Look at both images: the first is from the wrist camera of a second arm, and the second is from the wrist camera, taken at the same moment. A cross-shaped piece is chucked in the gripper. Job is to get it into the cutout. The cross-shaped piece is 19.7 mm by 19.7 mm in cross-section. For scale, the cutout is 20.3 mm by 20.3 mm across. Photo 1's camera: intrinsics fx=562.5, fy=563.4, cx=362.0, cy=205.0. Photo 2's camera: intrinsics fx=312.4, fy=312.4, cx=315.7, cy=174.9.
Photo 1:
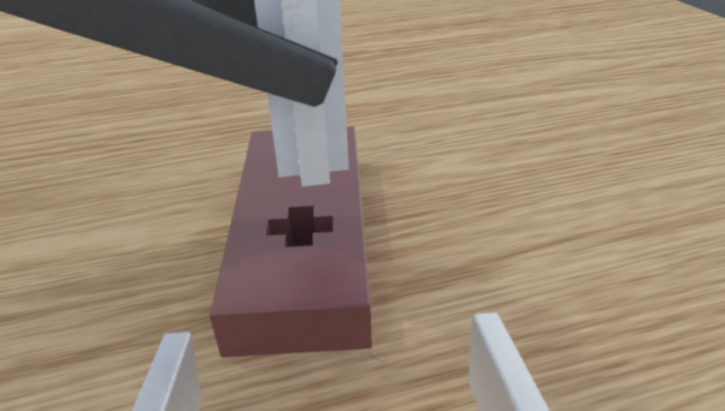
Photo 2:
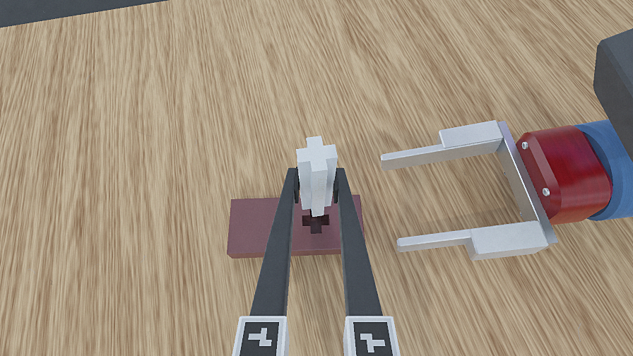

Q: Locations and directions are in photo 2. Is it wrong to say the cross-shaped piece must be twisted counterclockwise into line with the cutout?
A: Yes

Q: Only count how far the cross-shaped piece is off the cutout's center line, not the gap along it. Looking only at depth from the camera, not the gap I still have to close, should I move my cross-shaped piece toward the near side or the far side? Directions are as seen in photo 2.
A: Toward the near side.

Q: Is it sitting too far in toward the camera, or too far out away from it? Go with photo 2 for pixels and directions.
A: Too far out away from it

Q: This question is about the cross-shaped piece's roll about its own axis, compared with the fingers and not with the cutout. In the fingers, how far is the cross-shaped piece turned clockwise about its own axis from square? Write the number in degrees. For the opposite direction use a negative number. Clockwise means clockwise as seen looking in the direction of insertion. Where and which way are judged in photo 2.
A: -9

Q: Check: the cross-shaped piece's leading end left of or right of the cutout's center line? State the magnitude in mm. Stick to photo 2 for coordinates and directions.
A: left, 0.3 mm
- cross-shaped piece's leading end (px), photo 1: (312, 166)
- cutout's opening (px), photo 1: (300, 225)
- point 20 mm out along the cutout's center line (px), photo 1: (293, 170)
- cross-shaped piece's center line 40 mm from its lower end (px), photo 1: (299, 26)
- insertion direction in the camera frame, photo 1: [0.03, 0.81, 0.58]
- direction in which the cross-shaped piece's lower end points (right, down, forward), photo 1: [0.03, 0.81, 0.58]
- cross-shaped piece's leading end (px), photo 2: (315, 202)
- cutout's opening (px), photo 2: (315, 220)
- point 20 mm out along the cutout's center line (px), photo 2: (316, 211)
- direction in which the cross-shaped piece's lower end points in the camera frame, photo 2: [-0.01, 0.44, 0.90]
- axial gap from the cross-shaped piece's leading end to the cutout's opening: 21.1 mm
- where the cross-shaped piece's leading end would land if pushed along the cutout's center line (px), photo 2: (315, 213)
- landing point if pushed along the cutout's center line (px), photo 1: (318, 224)
